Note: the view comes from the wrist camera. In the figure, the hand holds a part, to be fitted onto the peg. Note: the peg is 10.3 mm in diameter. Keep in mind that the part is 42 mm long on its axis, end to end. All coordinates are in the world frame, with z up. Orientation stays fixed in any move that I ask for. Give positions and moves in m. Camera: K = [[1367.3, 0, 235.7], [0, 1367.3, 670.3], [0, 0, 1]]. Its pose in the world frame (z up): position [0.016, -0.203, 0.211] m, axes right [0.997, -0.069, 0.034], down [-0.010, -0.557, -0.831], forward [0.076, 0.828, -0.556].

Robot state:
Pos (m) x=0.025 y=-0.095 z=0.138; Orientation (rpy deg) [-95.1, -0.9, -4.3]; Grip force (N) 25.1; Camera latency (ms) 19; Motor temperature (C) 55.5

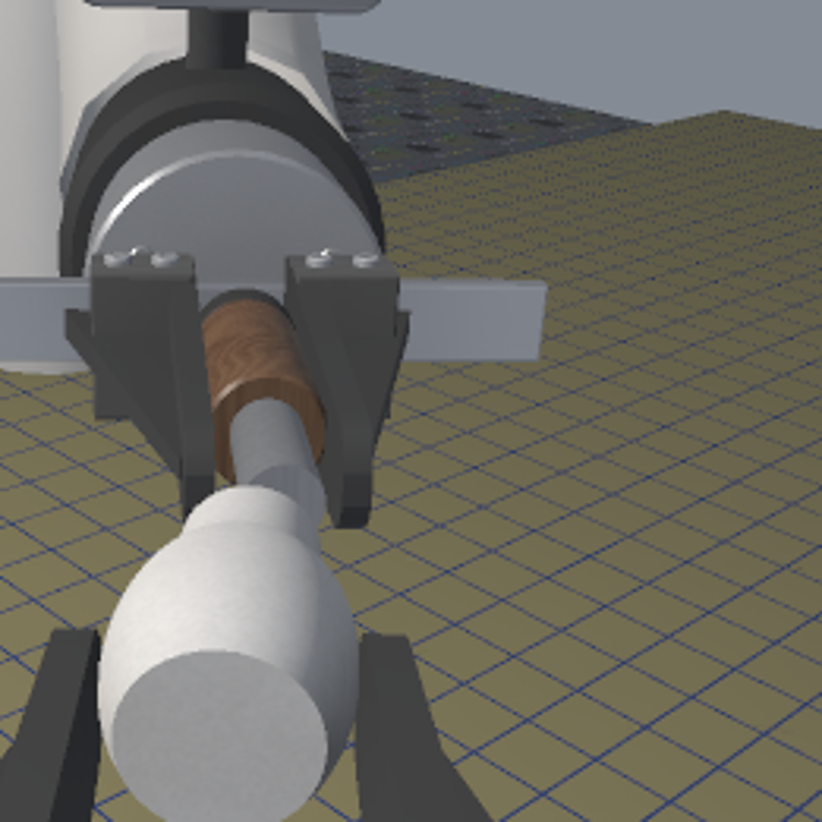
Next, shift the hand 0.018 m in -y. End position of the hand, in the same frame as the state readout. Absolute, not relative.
x=0.025 y=-0.113 z=0.138
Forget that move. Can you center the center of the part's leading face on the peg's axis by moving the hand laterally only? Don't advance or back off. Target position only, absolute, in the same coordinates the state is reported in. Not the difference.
x=0.030 y=-0.095 z=0.139
